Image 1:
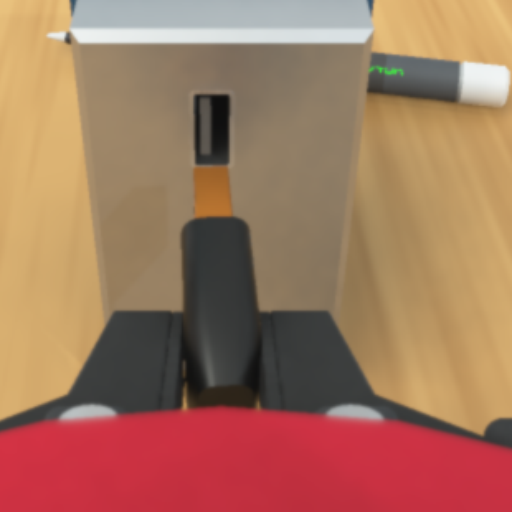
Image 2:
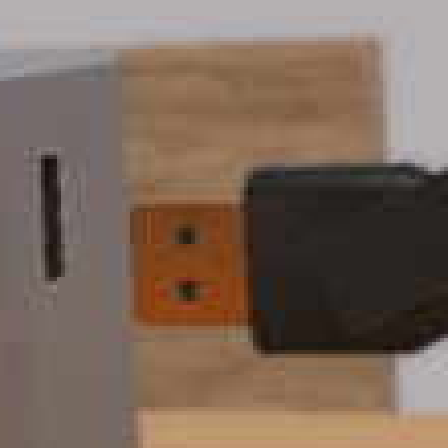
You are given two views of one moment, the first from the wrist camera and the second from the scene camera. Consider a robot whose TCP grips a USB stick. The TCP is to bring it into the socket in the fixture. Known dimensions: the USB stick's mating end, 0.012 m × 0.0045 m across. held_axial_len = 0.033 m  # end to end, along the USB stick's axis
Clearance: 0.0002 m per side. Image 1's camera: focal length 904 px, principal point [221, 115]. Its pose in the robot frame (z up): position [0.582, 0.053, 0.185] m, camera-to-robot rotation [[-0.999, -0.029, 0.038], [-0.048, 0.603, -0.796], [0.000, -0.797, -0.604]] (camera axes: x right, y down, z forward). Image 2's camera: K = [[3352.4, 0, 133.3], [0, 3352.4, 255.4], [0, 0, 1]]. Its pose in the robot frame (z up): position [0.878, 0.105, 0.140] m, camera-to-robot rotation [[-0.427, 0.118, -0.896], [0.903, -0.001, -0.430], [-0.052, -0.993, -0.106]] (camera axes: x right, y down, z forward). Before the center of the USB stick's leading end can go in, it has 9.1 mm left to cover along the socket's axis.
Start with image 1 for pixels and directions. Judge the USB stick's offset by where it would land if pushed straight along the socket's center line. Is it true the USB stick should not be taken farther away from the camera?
Yes
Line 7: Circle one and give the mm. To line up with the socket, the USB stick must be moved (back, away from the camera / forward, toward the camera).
Forward, toward the camera, 4.4 mm
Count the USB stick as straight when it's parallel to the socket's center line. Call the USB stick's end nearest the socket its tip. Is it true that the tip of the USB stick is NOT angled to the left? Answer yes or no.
no
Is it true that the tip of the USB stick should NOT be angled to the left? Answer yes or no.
yes
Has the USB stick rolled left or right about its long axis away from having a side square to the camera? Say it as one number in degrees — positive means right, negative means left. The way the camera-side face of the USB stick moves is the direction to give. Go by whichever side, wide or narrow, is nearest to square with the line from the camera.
2
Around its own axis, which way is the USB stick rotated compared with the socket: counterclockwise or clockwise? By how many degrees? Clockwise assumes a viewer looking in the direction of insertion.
0°
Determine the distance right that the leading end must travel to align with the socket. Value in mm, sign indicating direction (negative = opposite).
0.0
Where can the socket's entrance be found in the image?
[211, 130]
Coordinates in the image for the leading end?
[210, 200]
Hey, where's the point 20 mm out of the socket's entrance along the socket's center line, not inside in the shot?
[210, 234]
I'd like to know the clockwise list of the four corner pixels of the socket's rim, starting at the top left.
[193, 93], [230, 93], [229, 165], [194, 165]
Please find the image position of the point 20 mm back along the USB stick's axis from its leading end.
[219, 319]
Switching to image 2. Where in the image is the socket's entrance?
[51, 217]
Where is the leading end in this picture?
[139, 262]
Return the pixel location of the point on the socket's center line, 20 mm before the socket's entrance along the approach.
[242, 215]
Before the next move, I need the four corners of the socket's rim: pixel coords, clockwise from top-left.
[37, 156], [57, 152], [64, 277], [44, 283]
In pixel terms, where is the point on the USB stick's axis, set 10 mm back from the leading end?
[237, 260]
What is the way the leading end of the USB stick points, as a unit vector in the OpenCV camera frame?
[-0.94, 0.01, 0.34]
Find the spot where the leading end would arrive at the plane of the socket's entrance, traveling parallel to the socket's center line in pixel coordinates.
[53, 263]
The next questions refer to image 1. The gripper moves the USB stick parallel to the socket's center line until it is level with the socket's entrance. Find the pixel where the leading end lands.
[211, 155]
